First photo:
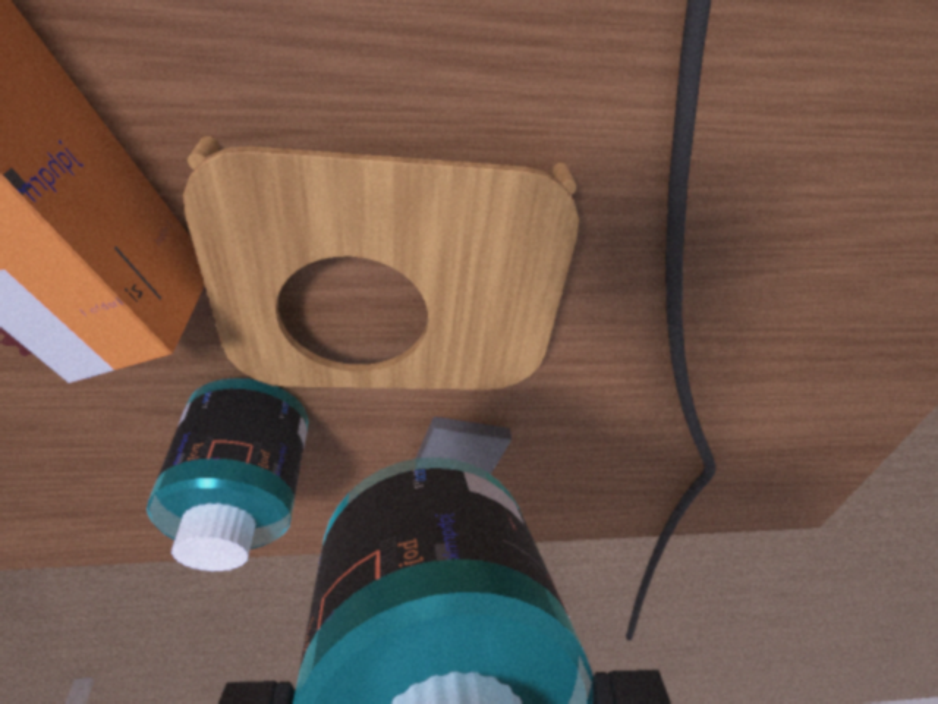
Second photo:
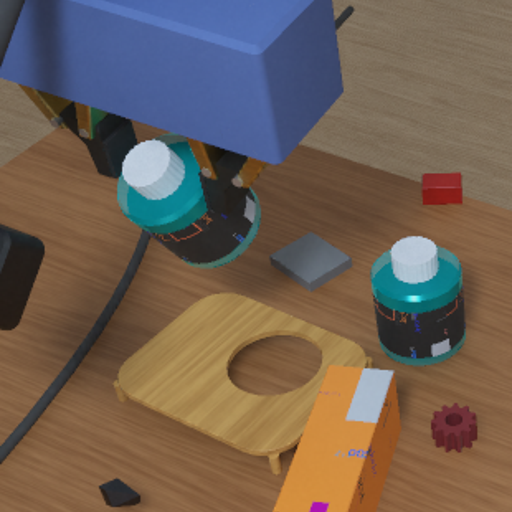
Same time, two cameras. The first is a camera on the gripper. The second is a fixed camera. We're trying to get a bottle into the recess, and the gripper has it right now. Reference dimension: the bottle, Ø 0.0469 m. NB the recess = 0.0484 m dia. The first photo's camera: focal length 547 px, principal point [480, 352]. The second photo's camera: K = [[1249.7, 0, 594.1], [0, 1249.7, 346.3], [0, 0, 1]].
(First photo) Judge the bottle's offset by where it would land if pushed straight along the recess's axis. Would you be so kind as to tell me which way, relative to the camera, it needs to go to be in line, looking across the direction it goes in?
Toward the camera
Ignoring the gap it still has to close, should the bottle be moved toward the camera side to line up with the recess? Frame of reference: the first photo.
Yes
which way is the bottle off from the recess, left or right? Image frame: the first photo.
right
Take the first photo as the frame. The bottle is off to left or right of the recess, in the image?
Right
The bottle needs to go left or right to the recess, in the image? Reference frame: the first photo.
Left
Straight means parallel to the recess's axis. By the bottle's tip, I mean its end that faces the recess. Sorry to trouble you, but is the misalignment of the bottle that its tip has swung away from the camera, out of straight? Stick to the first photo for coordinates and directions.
Yes
